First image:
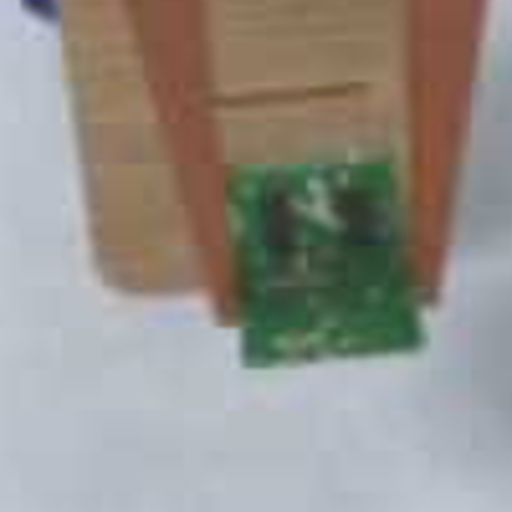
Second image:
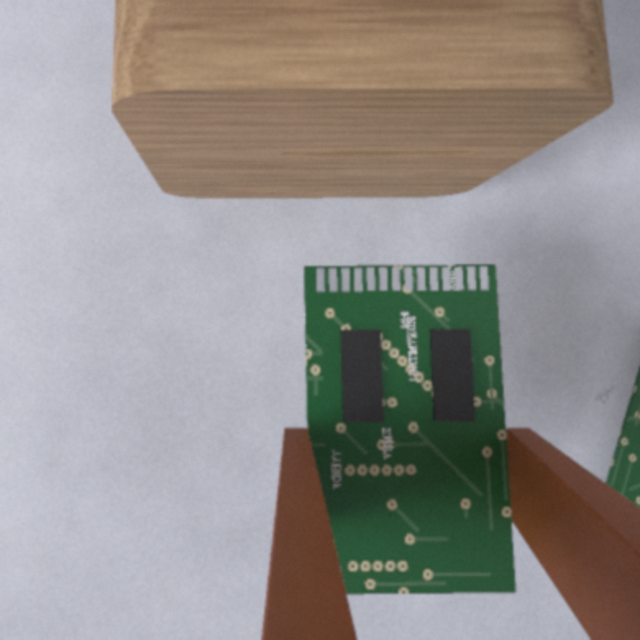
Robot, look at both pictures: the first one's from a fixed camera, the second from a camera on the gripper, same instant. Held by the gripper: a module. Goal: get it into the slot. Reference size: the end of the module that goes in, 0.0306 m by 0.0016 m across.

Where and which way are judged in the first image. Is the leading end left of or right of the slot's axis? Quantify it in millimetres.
Right, 2.6 mm
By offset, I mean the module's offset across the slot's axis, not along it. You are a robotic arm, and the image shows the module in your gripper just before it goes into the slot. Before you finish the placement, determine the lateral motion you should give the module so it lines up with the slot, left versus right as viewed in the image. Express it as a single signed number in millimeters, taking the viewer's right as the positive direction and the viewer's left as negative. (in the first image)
-2.6 mm
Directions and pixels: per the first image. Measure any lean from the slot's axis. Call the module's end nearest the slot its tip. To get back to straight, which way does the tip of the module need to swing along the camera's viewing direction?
Away from the camera
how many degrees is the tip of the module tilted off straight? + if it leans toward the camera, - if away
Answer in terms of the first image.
+3°
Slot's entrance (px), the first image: (285, 97)
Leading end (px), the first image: (307, 157)
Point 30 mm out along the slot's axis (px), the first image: (299, 206)
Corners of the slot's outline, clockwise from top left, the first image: (201, 101), (368, 84), (368, 93), (202, 110)
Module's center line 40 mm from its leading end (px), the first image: (329, 320)
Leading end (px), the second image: (398, 265)
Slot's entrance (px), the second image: (377, 153)
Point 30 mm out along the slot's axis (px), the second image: (385, 338)
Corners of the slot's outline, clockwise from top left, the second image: (284, 152), (472, 152), (469, 154), (283, 155)
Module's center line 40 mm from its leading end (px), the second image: (410, 531)
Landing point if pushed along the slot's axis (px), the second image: (393, 152)
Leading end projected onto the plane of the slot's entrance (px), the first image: (298, 91)
